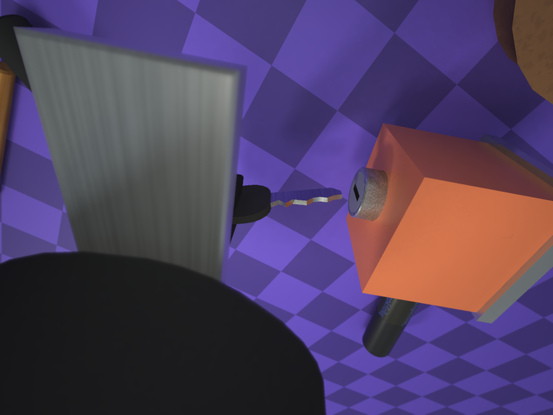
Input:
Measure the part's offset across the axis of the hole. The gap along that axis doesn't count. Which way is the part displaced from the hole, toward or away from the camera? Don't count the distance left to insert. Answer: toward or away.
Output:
away

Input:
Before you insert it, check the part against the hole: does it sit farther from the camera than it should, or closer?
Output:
Farther

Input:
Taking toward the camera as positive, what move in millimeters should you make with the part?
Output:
2.3 mm

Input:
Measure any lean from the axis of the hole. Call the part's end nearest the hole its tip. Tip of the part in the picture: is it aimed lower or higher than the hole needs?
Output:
higher

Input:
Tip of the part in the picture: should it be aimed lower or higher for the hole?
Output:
lower

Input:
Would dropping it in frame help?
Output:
No

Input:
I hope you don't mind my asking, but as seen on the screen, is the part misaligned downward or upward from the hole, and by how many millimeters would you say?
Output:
Downward, 1.9 mm

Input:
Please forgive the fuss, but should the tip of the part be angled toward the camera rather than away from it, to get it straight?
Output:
No

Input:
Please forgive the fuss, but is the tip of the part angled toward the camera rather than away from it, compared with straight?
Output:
Yes
